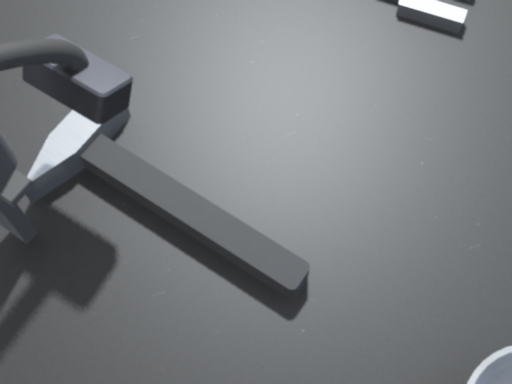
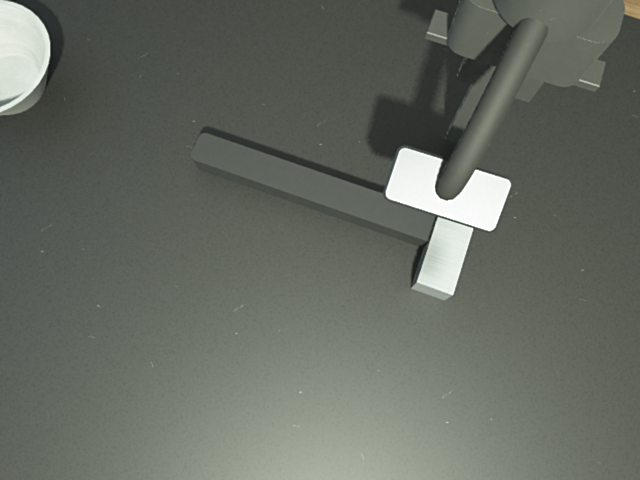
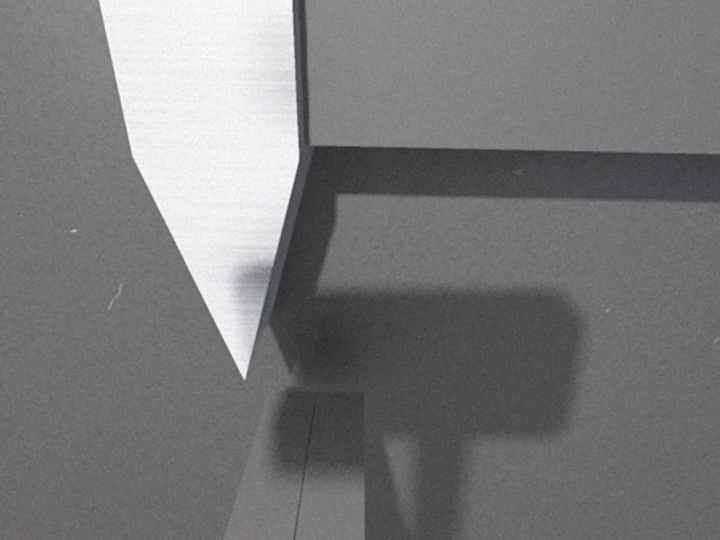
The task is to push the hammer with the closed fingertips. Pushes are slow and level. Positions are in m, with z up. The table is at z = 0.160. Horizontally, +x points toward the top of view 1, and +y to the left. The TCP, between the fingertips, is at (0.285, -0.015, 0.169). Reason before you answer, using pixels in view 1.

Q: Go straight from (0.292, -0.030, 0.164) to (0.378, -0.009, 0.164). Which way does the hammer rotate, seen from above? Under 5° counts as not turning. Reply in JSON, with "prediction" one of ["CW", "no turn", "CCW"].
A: Center of mass: (92, 144)
Path: (44, 224) to (33, 119)
Looking along the push, its line passes 0.042 m left of the center of mass.
Pushing on the left turns it clockwise.
Answer: {"prediction": "CW"}
